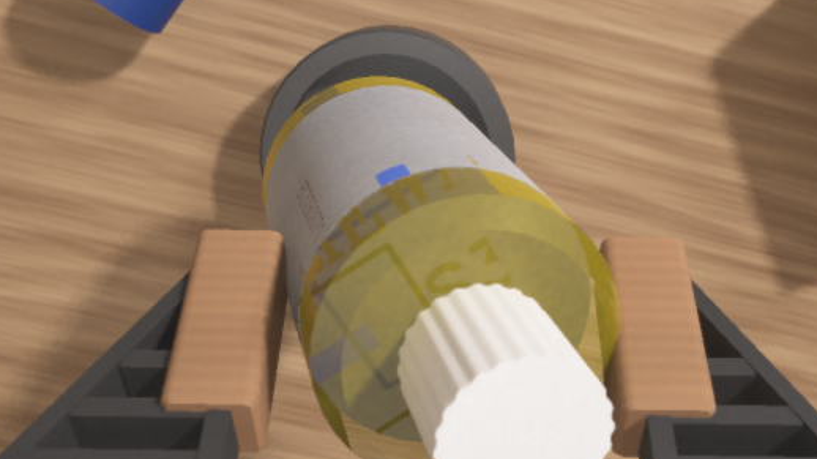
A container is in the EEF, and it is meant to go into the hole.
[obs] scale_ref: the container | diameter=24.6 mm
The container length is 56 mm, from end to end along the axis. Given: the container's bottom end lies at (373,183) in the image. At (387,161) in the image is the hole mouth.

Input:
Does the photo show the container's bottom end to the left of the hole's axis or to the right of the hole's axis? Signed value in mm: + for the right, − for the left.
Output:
-0.6
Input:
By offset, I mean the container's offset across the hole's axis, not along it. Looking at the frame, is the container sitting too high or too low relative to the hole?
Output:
Too high
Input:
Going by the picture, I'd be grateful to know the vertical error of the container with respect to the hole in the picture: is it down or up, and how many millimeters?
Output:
Up, 0.7 mm
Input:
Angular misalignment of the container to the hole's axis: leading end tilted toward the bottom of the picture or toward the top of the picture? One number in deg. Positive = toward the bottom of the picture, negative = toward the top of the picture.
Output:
-7
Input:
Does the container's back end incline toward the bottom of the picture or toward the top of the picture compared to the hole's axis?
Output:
Down
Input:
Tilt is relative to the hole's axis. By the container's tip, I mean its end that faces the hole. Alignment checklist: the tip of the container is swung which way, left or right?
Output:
left
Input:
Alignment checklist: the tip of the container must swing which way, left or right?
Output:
right
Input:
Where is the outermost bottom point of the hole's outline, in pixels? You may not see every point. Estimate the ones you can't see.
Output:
(390,262)
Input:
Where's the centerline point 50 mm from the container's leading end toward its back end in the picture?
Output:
(498,394)
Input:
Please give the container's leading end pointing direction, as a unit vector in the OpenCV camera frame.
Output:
[-0.26, -0.41, 0.87]
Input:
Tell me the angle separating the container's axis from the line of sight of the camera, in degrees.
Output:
20 degrees
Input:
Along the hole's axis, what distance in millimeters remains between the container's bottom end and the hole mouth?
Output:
Can't tell exactly when looking along the axis: about 16 to 31 mm. A side view would help.
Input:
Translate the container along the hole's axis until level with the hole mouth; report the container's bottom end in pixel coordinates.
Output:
(383,155)
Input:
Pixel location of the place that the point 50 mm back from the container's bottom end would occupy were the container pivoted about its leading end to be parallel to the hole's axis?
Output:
(324,321)
